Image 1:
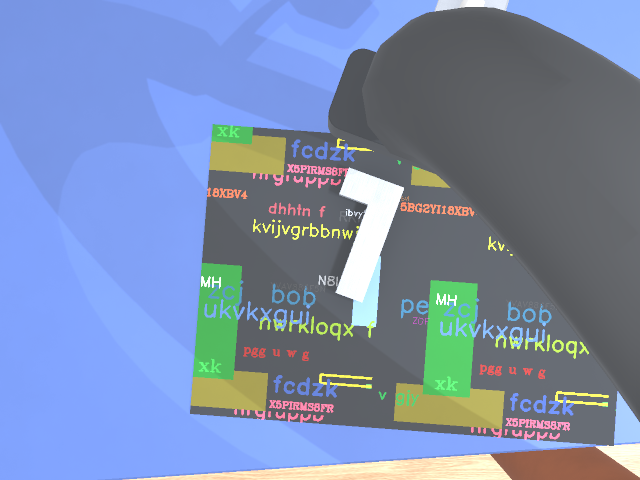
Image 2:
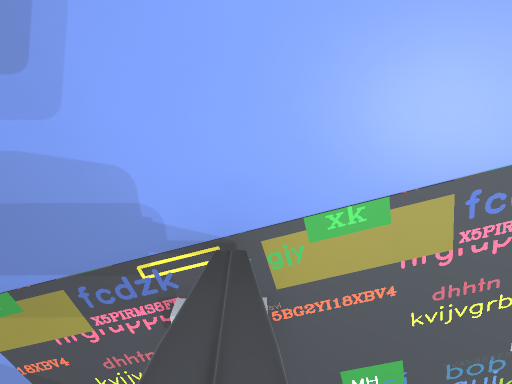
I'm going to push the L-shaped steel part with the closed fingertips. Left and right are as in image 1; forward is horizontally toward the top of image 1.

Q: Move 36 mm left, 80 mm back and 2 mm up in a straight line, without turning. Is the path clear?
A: No.
